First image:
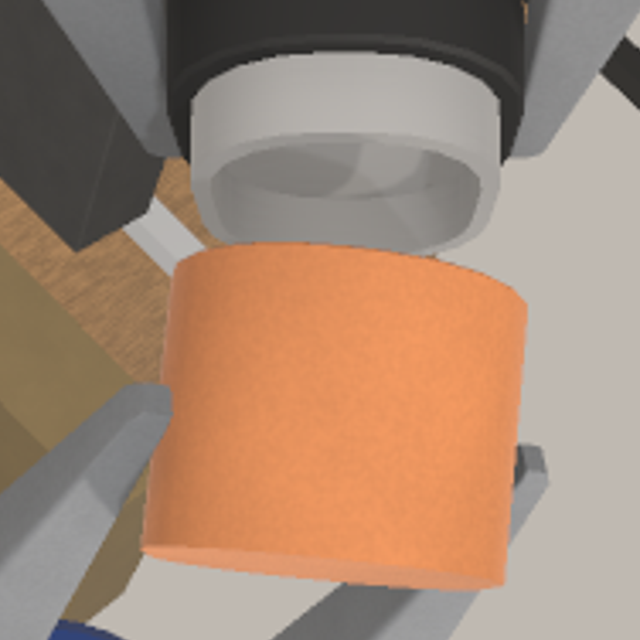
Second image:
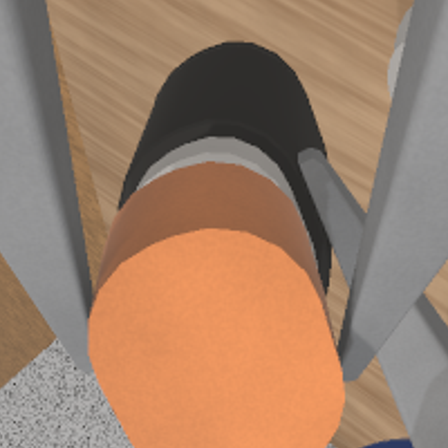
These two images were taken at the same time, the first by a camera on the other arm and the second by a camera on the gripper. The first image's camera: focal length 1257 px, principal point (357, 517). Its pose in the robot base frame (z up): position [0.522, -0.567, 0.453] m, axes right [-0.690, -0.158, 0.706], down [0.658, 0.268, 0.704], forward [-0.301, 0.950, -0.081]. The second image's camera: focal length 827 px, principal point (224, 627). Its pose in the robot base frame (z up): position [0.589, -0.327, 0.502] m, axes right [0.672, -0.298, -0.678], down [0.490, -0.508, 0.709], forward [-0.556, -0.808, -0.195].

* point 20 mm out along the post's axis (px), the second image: (215, 315)
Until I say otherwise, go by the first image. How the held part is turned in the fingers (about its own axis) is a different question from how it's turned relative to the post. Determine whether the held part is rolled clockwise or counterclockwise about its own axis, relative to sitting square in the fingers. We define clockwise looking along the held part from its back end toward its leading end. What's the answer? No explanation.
counterclockwise
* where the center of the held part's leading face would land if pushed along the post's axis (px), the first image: (345, 206)
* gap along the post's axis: 13 mm
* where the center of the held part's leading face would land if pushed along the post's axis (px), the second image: (222, 268)
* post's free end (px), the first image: (345, 206)
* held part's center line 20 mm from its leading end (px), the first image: (329, 473)
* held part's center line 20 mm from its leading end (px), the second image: (219, 345)
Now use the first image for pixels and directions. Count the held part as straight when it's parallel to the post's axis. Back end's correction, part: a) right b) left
a
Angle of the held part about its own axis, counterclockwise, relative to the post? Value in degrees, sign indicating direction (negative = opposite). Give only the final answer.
-5
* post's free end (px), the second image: (222, 268)
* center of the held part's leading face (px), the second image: (218, 297)
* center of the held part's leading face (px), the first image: (345, 309)
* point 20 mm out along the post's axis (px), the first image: (346, 368)
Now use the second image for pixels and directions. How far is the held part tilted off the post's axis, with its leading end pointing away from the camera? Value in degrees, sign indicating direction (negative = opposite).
+3
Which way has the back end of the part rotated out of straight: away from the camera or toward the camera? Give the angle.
Toward the camera, 3°
